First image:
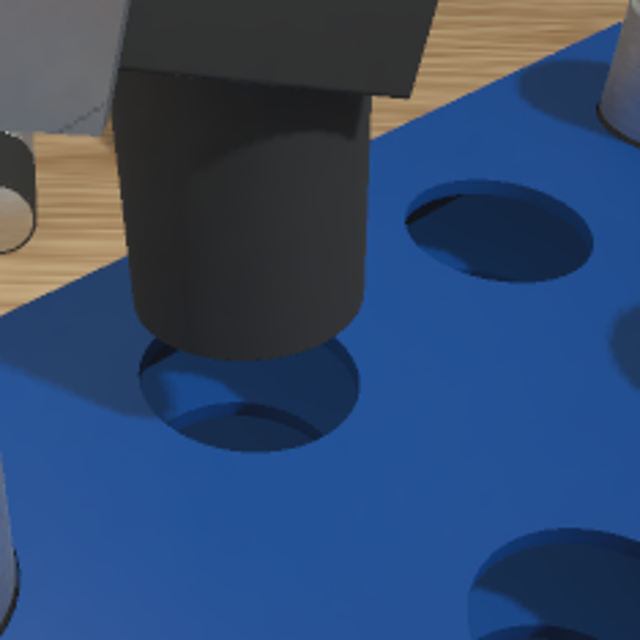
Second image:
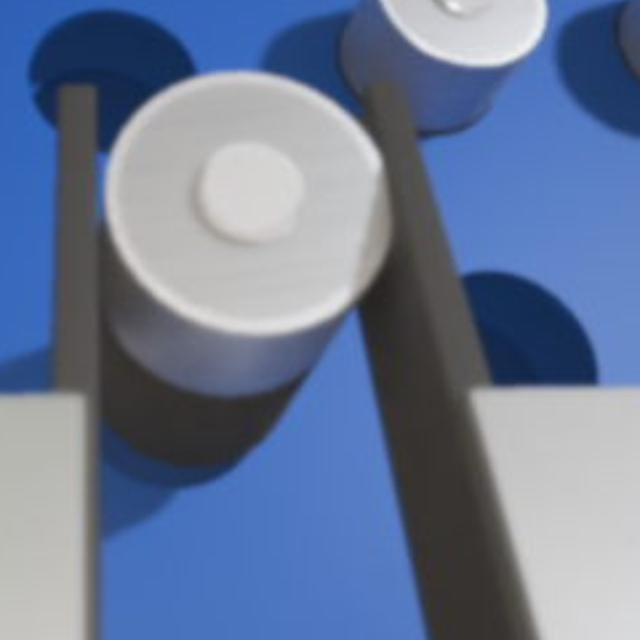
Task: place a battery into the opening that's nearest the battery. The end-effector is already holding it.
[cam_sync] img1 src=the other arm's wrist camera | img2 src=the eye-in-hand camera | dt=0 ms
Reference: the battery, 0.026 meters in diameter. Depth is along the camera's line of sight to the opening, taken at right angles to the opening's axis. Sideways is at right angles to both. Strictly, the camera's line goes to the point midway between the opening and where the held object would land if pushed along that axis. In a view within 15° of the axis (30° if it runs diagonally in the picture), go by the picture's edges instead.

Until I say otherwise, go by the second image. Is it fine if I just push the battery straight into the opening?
Not yet. Swing the battery's rear end 3° right and 5° to the far side, pivoting on its tip. Shift the battery 0.7 mm left and 0.9 mm to the far side. Then slide it straight in.
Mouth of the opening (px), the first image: (249, 374)
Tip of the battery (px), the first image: (247, 293)
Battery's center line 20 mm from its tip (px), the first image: (241, 130)
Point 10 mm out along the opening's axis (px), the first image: (254, 308)
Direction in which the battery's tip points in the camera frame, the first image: [0.06, 0.78, 0.62]
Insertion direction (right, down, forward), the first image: [-0.02, 0.75, 0.66]
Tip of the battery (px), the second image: (188, 365)
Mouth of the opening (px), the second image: (168, 389)
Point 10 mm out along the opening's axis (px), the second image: (183, 364)
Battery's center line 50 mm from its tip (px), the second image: (249, 194)
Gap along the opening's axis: 12.8 mm
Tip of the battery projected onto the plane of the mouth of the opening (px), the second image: (170, 398)
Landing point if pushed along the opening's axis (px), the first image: (242, 378)
